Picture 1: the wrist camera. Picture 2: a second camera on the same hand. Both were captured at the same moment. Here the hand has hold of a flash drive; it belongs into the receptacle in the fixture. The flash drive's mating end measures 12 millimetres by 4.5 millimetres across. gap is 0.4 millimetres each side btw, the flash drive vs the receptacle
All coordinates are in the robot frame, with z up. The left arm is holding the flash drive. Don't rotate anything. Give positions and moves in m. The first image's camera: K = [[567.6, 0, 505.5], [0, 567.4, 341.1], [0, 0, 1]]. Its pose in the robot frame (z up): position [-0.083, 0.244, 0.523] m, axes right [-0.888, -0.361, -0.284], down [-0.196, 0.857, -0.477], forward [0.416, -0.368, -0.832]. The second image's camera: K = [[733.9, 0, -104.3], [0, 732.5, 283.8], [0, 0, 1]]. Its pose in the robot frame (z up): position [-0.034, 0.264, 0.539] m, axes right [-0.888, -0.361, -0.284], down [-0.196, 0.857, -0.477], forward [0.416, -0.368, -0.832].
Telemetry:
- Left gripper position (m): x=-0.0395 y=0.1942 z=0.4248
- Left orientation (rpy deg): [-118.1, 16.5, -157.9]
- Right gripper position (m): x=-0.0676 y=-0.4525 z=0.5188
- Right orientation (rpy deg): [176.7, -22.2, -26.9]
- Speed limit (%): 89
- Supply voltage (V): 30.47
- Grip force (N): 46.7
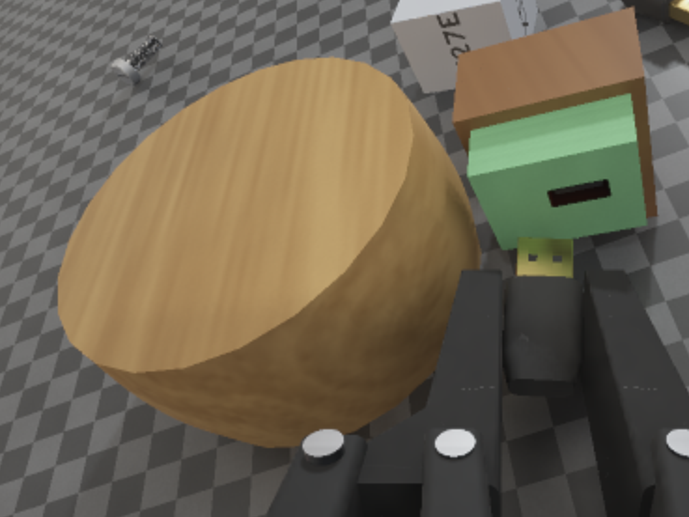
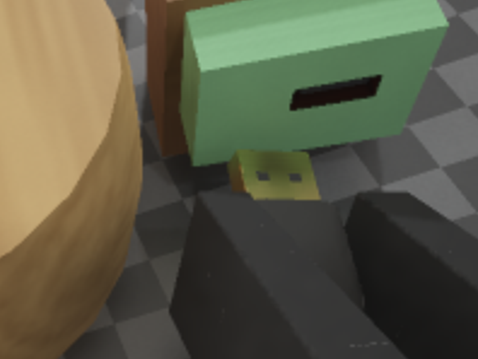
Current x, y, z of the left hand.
x=-0.0395 y=0.1942 z=0.4248
